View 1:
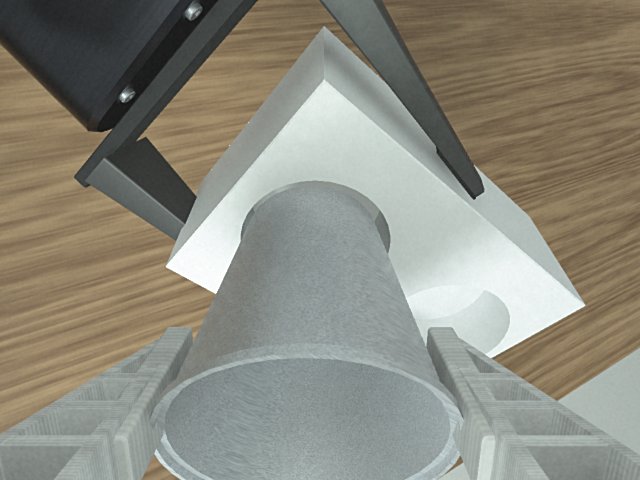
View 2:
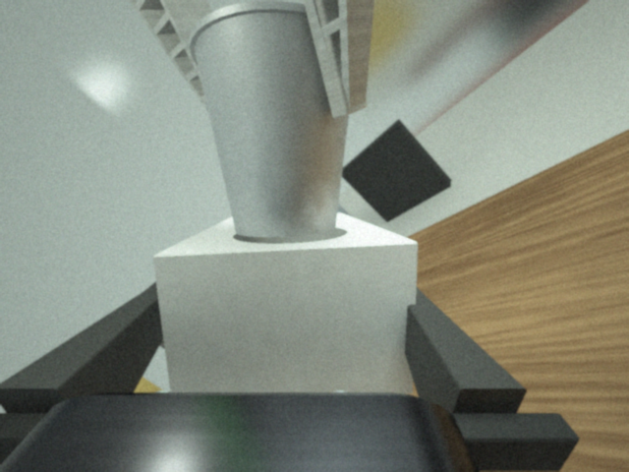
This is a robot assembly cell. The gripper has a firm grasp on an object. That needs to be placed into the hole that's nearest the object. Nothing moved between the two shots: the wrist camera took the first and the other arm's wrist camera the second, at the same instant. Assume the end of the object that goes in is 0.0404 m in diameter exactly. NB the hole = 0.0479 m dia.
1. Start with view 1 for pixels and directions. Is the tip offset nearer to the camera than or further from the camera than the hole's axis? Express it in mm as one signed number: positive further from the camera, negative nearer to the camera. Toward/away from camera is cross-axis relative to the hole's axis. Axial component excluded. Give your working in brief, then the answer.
View 1: tip at [312, 241], hole at [315, 245]
View 2: tip at [286, 229], hole at [291, 232]
Let g be the gap along the axis, d the offset away from view 1's camera, and s the offset to the right in view 1
s ≈ -1.1 mm
In view 1 it looks -1.2 mm out along the axis: 0.63 g + 0.77 d = -1.2
In view 2 it looks 1.6 mm out along the axis: 0.99 g + 0.1 d + 0.12 s = 1.6
Solving: g = 2.1 mm, d = -3.3 mm
Answer: -3.3
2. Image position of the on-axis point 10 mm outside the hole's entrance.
[315, 266]
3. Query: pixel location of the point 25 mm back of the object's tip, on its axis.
[310, 299]
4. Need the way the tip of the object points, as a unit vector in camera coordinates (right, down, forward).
[0.00, -0.62, 0.78]
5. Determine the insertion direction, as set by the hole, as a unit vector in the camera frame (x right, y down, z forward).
[0.01, -0.62, 0.78]
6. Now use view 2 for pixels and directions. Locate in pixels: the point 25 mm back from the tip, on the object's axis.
[283, 166]
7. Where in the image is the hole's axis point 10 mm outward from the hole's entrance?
[290, 209]
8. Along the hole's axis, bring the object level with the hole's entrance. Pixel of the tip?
[286, 234]
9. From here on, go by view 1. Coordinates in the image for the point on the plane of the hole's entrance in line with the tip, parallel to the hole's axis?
[312, 237]
